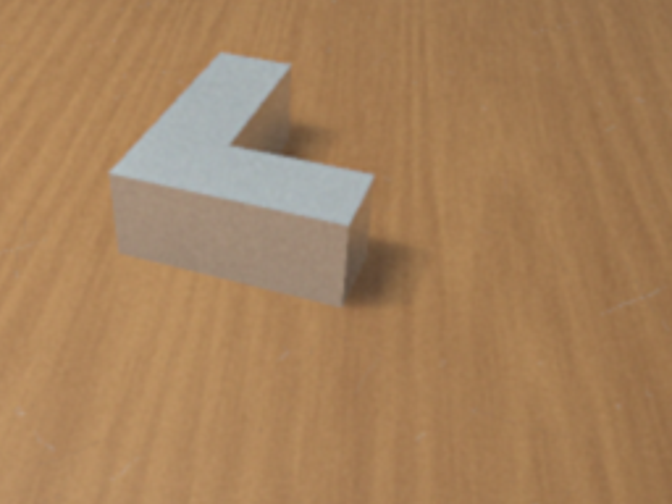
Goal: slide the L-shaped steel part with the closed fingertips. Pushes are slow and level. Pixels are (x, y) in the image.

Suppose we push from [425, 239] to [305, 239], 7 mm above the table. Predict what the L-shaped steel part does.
It slides, and turns clockwise by about 15° (seen from above).
